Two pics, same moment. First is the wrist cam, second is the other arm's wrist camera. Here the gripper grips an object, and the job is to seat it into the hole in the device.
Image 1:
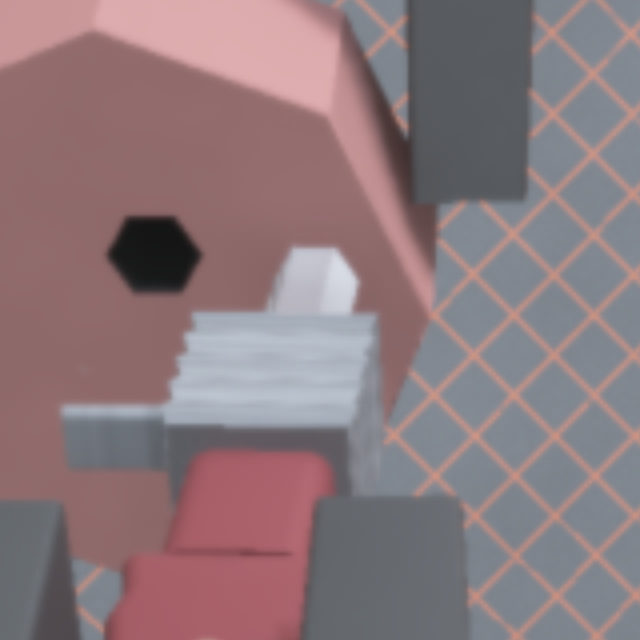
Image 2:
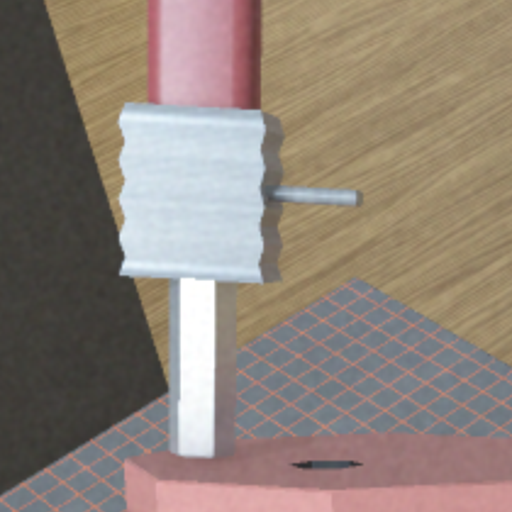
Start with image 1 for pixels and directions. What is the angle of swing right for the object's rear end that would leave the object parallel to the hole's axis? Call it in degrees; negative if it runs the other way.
3
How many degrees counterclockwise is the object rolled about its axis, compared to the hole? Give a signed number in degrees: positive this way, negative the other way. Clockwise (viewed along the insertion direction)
0
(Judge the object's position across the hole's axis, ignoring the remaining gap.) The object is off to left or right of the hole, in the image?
Right
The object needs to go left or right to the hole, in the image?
Left
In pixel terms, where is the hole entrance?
(154, 255)
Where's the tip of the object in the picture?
(316, 278)
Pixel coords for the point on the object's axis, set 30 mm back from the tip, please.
(249, 539)
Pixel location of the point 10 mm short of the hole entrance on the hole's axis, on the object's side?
(135, 332)
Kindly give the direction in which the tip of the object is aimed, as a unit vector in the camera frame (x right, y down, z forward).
[0.05, -0.57, 0.82]
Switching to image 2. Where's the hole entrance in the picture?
(326, 464)
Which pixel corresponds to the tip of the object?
(202, 454)
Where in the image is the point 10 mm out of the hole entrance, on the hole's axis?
(322, 330)
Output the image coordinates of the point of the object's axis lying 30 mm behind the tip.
(205, 42)
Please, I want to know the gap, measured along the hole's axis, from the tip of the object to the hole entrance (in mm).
0.6 mm
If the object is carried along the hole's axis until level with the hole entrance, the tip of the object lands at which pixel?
(202, 462)
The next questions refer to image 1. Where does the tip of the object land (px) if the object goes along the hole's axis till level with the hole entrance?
(317, 274)
